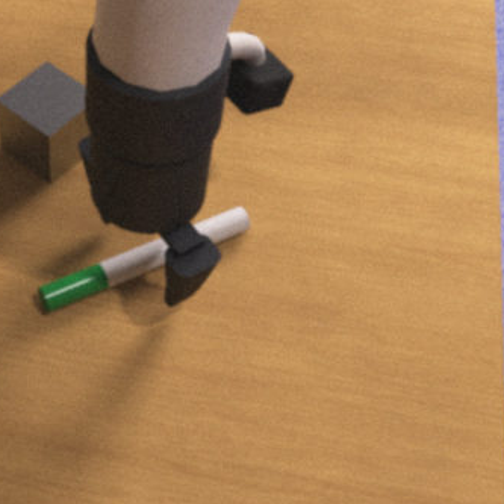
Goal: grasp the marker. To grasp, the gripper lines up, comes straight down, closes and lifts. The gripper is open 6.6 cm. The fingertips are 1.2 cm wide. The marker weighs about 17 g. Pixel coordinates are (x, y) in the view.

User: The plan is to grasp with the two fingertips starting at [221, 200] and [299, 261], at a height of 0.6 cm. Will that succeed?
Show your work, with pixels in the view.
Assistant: Way in: clear.
The fingers overlap it by 1.1 cm from their tips.
They only catch its edge, so the first finger pushes it aside.
Answer: No.
